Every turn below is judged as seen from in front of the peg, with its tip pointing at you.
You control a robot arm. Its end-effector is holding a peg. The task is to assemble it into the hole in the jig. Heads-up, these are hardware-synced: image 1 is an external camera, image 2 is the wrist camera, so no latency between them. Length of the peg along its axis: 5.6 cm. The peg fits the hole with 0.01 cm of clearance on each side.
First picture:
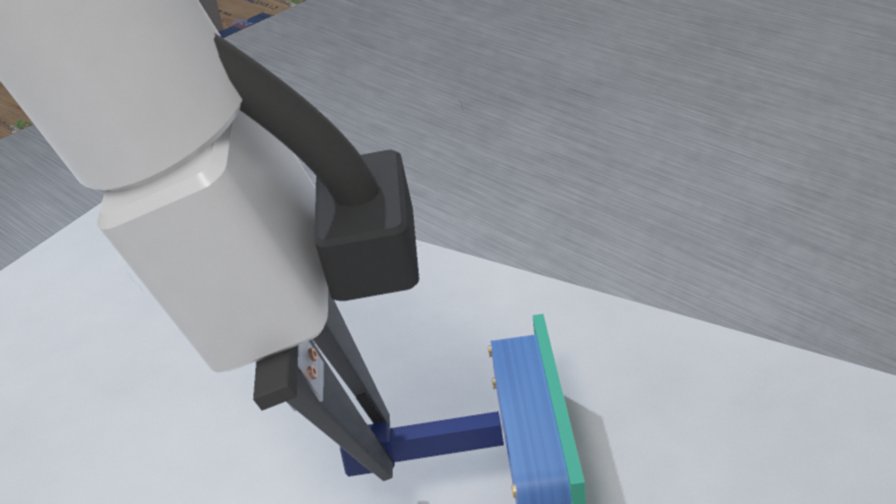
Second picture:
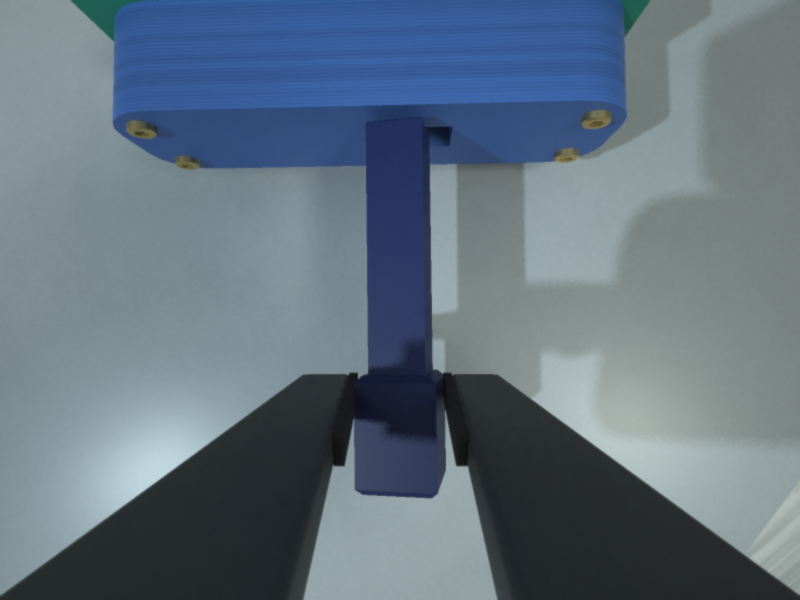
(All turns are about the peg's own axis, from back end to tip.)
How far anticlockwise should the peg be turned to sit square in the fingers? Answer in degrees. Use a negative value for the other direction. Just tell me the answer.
11
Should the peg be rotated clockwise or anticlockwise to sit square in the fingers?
Anticlockwise
